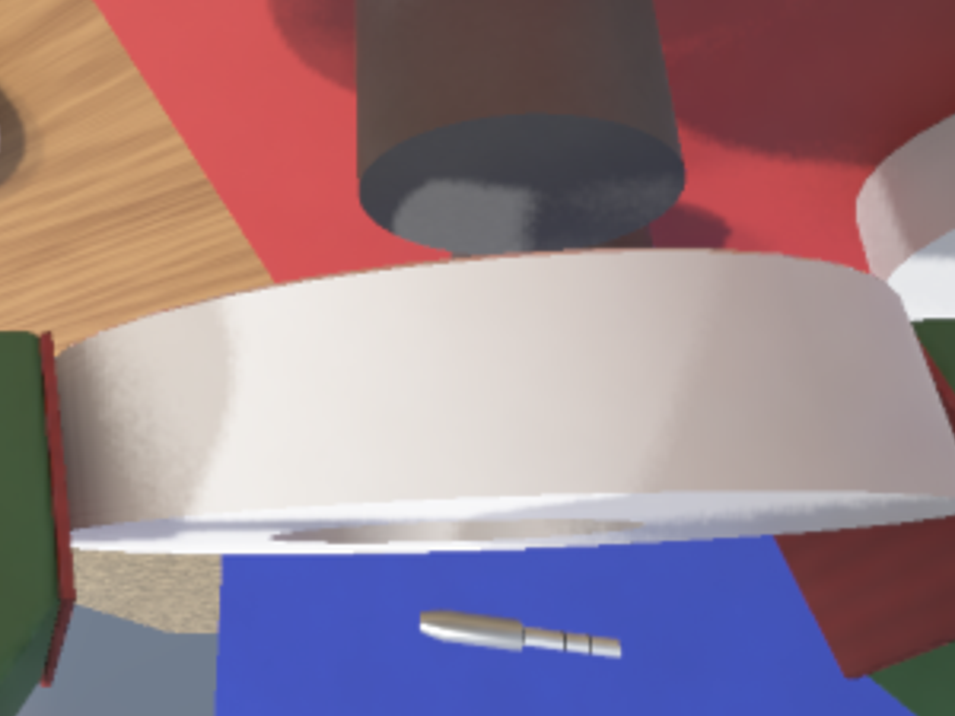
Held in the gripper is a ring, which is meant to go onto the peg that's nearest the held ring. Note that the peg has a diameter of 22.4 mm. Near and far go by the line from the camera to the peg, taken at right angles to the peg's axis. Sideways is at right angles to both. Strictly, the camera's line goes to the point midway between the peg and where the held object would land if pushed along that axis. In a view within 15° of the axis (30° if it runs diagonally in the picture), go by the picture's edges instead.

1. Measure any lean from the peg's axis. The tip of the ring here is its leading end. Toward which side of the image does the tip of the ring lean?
Left
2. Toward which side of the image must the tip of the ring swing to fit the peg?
Right
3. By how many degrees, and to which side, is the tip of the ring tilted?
7° to the left
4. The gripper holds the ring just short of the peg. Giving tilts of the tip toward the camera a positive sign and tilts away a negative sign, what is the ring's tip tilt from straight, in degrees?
+10°
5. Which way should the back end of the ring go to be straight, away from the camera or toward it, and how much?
Toward the camera, 10 degrees.
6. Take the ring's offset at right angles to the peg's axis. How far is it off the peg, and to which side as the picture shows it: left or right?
7.5 mm to the left
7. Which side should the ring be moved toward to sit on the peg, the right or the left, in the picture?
right
